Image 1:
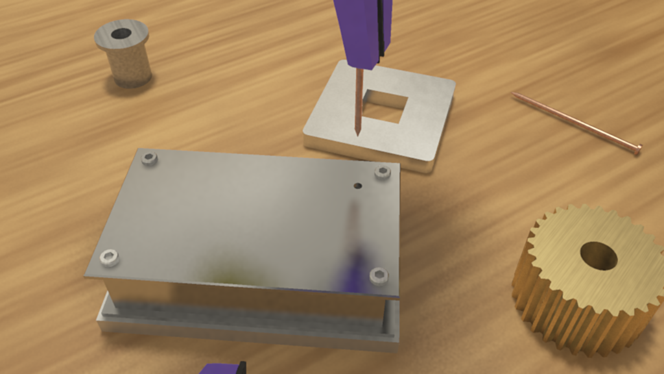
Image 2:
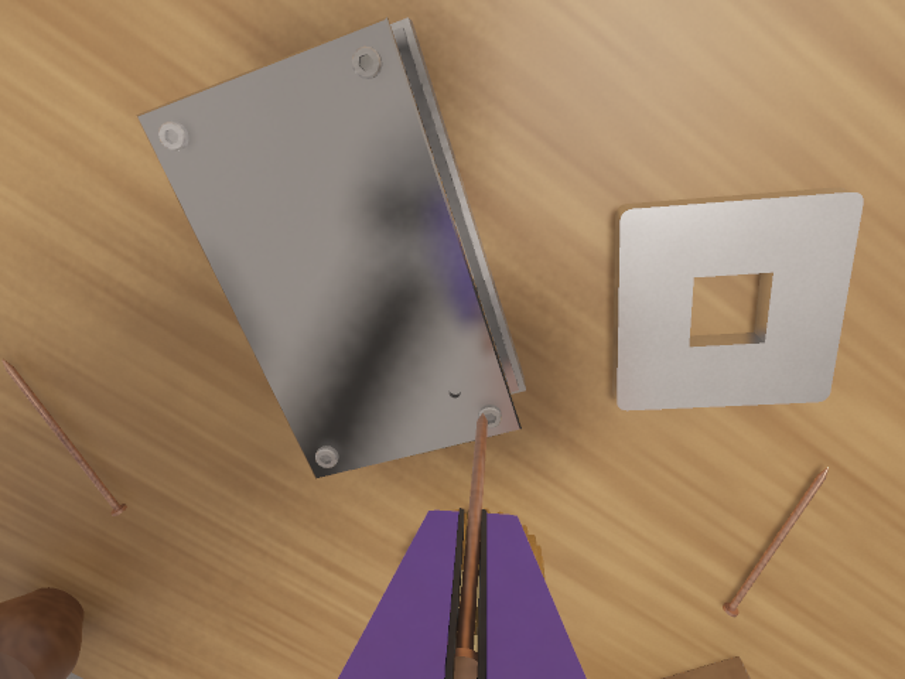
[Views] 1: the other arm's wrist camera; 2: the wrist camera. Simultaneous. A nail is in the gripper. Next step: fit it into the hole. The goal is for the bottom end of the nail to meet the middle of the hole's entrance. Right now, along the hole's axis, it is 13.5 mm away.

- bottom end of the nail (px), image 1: [357, 136]
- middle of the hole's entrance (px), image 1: [357, 185]
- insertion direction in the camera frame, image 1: [0.00, 0.69, 0.73]
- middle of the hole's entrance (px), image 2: [454, 392]
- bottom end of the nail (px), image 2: [482, 413]
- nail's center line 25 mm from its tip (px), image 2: [476, 498]
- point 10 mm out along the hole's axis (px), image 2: [451, 417]
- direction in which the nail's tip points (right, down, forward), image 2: [0.09, -0.39, 0.92]
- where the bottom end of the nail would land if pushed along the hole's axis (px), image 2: [484, 381]
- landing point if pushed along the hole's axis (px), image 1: [356, 169]
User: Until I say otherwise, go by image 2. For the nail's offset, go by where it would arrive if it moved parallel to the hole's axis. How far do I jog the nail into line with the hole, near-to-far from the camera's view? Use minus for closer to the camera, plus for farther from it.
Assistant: +3.4 mm
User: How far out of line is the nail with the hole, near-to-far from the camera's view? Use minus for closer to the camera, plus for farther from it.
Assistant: -3.4 mm
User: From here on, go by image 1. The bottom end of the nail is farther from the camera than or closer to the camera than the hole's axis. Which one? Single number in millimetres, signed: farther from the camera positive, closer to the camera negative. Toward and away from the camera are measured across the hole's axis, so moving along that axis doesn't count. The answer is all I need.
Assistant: 6.8
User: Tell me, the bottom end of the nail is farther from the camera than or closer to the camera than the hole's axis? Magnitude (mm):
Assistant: 6.8 mm farther
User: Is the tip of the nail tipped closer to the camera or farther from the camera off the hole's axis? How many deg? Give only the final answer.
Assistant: 1° farther
